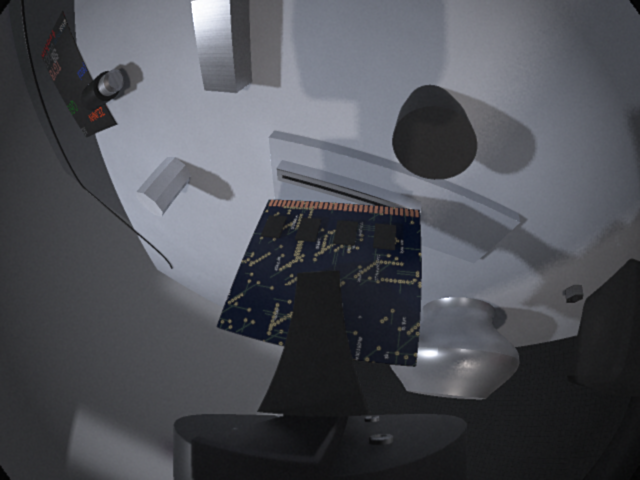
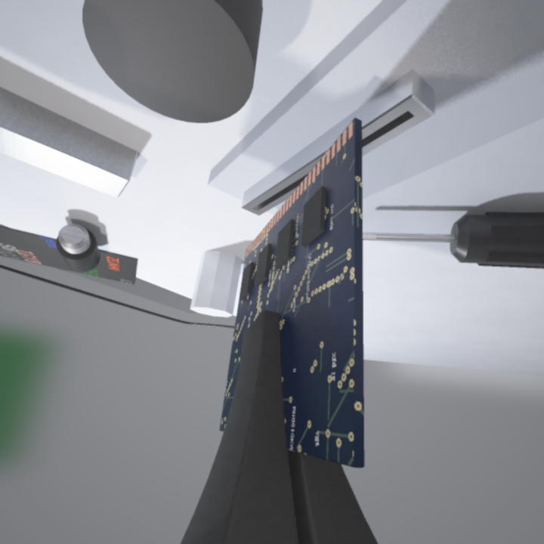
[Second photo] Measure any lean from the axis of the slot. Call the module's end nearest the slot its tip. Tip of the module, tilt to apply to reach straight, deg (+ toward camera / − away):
5.8°
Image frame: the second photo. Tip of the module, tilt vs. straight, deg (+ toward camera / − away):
-5.8°
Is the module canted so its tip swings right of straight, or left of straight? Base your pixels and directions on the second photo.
Left
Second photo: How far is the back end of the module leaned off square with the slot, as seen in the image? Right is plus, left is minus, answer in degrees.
2.0°
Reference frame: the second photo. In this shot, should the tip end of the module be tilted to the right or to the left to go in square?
It should be tilted to the right.
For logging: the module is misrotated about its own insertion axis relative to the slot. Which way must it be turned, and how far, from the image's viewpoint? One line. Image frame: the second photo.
clockwise 12.7 degrees
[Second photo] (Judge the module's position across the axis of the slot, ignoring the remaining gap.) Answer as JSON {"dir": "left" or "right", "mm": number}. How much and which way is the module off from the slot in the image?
{"dir": "left", "mm": 6.0}
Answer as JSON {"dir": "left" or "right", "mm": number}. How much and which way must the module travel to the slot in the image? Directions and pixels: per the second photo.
{"dir": "right", "mm": 6.0}
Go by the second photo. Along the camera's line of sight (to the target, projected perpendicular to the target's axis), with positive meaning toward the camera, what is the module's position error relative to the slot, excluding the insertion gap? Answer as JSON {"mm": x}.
{"mm": 4.1}
